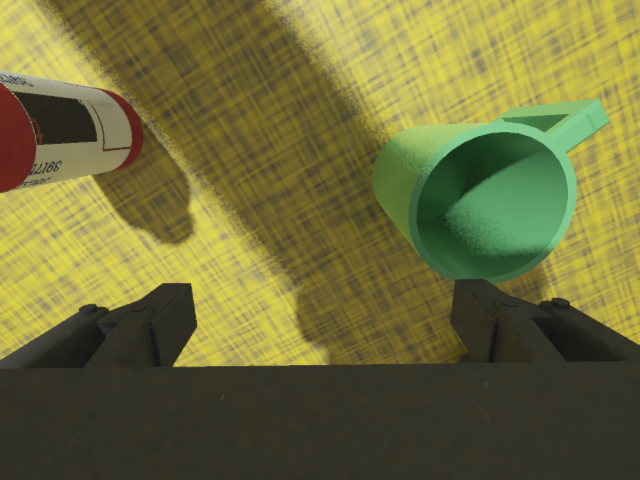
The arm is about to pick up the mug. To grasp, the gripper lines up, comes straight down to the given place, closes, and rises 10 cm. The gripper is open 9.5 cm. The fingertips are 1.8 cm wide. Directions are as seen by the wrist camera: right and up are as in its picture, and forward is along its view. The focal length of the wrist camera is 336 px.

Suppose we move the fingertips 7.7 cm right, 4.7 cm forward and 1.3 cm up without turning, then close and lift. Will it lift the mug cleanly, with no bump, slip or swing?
No.

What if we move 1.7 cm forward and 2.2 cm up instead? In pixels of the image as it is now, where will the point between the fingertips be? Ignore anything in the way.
(322, 242)

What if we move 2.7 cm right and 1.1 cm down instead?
(396, 333)
